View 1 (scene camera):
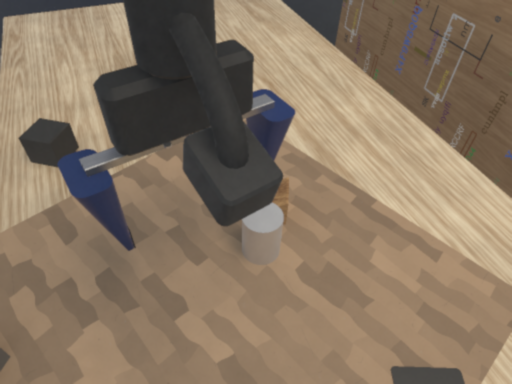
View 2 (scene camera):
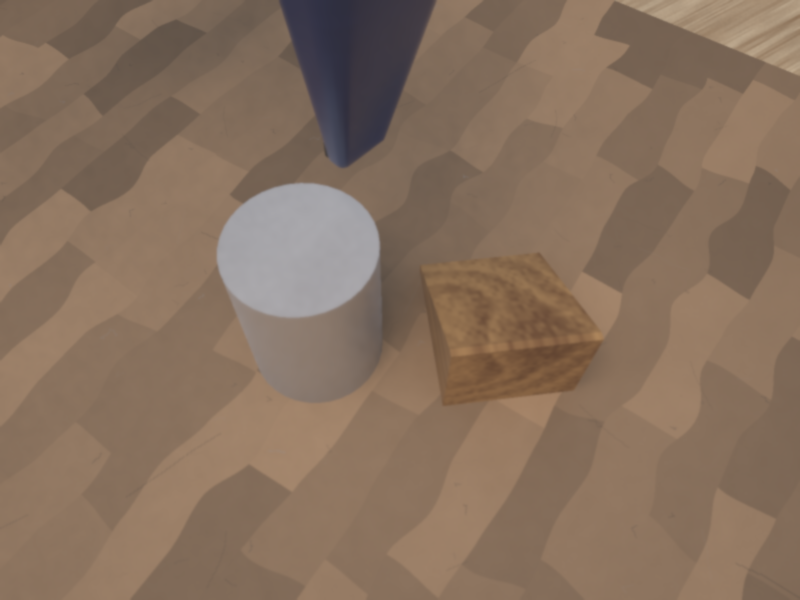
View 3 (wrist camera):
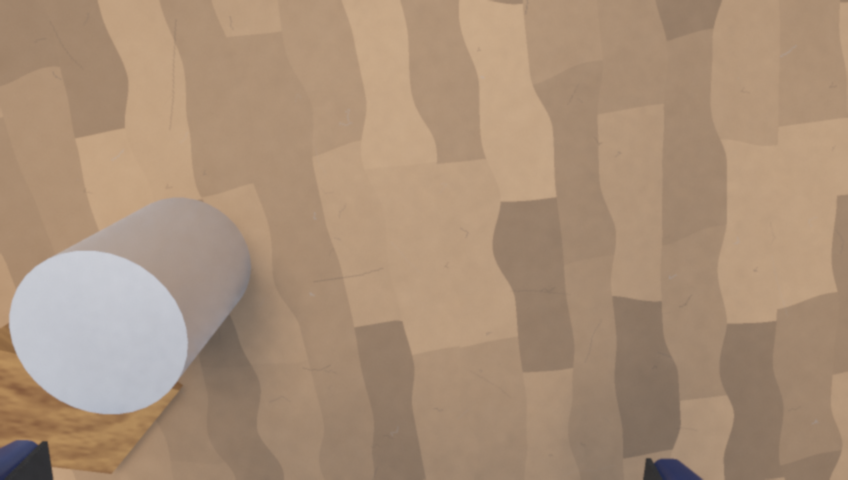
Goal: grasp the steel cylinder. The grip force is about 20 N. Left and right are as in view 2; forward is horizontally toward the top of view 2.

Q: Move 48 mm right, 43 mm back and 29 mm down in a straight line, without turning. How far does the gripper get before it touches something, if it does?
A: All the way
